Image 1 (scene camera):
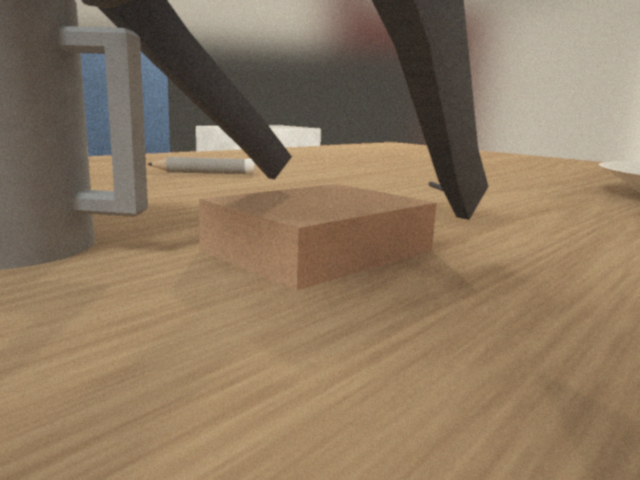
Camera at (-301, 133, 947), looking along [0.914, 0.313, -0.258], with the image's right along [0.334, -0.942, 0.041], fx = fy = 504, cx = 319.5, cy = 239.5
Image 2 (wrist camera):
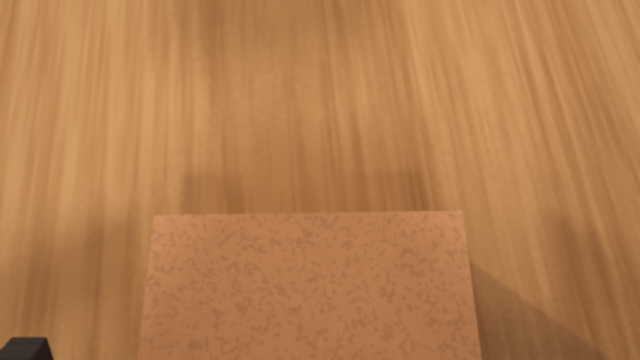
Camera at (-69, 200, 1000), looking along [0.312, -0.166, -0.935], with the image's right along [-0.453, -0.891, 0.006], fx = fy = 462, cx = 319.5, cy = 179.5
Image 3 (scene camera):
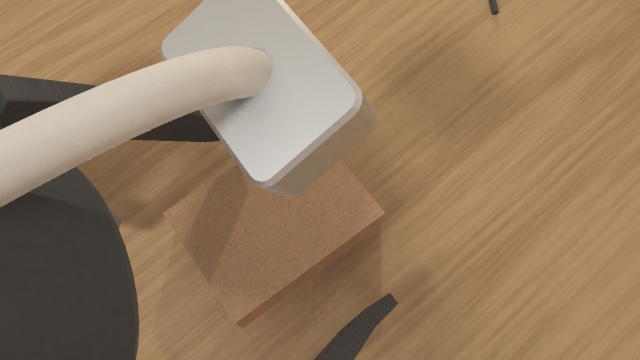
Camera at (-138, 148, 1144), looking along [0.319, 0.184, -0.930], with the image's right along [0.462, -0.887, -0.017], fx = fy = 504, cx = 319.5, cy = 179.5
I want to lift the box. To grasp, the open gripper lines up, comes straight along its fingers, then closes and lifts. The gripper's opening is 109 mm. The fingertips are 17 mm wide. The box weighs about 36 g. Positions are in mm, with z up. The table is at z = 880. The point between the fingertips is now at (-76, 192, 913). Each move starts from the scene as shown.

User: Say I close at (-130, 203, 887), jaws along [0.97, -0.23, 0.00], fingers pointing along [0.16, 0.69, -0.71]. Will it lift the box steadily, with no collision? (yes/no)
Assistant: no

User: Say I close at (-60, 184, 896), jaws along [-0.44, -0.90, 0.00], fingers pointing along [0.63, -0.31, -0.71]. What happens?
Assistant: It's held firmly, and lifts cleanly.

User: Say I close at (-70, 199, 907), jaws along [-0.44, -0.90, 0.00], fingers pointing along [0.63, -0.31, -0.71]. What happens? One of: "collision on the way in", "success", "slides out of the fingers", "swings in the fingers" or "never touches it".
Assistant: collision on the way in
